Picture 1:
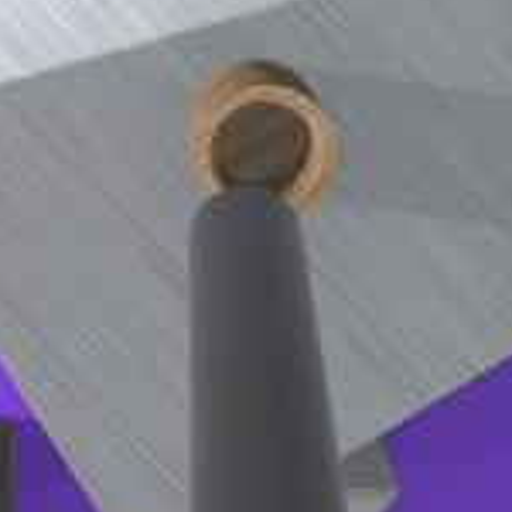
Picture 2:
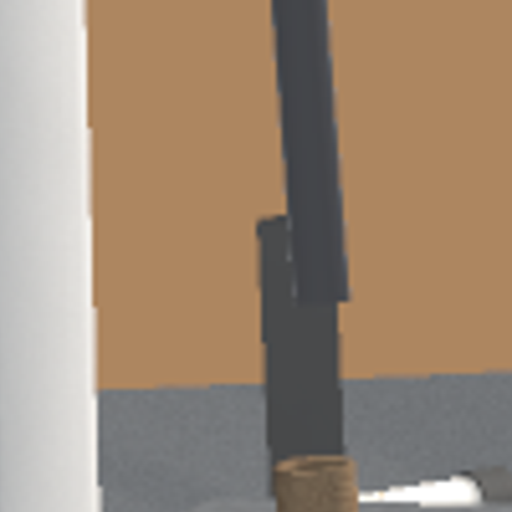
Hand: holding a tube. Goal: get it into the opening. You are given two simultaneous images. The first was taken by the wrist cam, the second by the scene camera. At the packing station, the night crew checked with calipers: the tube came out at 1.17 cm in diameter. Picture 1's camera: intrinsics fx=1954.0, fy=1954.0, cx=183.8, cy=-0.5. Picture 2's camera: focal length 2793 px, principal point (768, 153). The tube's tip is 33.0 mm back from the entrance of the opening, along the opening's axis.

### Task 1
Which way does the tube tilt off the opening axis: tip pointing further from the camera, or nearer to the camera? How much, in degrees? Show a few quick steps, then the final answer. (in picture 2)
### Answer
If it were straight, the tube would be seen about 82° from end-on
It's seen about 89° from end-on
Its rear end leans 89 - 82 = 7° further from the camera, so its tip points nearer to the camera
Answer: 7° nearer
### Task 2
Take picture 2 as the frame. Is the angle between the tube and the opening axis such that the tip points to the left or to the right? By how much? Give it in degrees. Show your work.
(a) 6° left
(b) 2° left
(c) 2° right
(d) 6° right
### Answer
Tip at (322, 303)
50 mm back along its center line: (303, 65)
If it were straight, that would be at (311, 64)
The difference has a component of 7.3 px to the left
At about 4.86 px/mm, that's 7.3 / 4.86 = 1.5 mm
Its rear end leans asin(1.5 / 50) = 2° that way, so its tip points to the right
Answer: c
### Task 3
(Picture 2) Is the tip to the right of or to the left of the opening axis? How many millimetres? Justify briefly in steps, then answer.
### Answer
Tip at (322, 303), opening at (314, 464)
Gap along the axis ≈ 33.0 mm
Pushed straight in, it lands at (329, 459)
Its miss has a component of 14.8 px to the right
Scale that way ≈ 4.84 px/mm
Offset = 14.8 / 4.84 = 3.1 mm
Answer: 3.1 mm right
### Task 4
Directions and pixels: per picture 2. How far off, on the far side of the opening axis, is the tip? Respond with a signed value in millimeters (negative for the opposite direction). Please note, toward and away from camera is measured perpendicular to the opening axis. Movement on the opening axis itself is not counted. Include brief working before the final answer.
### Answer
Picture 2: tip at (322, 303), opening at (314, 464)
Picture 1: tip at (245, 240), opening at (266, 155)
Let g be the gap along the axis, d the offset away from picture 2's camera, and s the offset to the right in picture 2
s ≈ 3.1 mm
In picture 2 it looks 33.3 mm out along the axis: 0.98 g + 0.19 d = 33.3
In picture 1 it looks -5.3 mm across the axis (right is positive): -0.86 d - 0.52 s = -5.3
Solving: g = 33.1 mm, d = 4.3 mm
Answer: 4.3
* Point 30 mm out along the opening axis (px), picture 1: (292, 216)
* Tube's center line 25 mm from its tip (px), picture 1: (254, 342)
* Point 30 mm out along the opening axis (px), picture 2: (308, 321)
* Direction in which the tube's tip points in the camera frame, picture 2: [0.08, 1.00, -0.02]
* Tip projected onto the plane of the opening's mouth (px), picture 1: (224, 169)
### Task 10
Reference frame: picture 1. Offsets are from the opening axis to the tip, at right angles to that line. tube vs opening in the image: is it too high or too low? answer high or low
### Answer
low
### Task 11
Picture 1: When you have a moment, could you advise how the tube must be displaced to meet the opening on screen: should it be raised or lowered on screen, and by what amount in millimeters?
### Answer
Raised, 1.7 mm
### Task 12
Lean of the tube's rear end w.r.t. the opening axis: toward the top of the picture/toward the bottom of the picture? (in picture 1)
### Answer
Down
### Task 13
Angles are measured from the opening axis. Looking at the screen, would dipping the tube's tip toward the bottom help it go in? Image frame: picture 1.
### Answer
Yes
